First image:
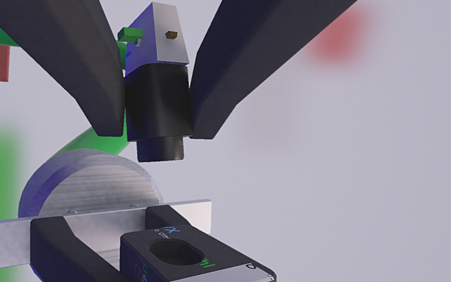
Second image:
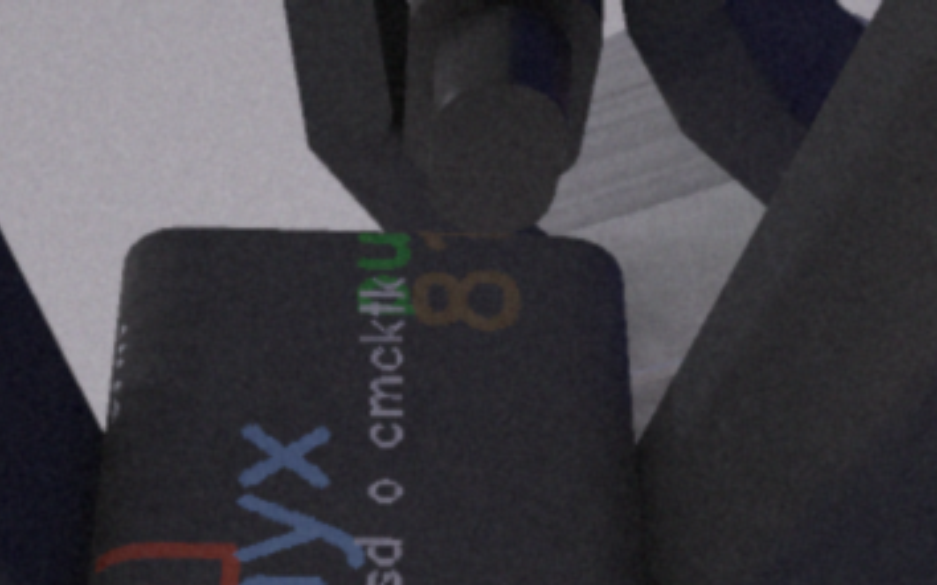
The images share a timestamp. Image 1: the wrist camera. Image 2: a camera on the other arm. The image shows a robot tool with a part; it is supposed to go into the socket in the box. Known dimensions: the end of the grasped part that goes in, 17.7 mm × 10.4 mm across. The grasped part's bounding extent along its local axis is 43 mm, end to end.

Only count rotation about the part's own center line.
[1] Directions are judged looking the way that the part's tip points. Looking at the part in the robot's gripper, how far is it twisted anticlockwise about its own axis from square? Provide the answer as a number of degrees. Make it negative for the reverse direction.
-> 25.5

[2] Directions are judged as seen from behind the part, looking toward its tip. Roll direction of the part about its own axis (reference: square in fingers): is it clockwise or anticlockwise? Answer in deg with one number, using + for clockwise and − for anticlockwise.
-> -25.5

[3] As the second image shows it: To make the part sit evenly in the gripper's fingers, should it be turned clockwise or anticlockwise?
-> anticlockwise
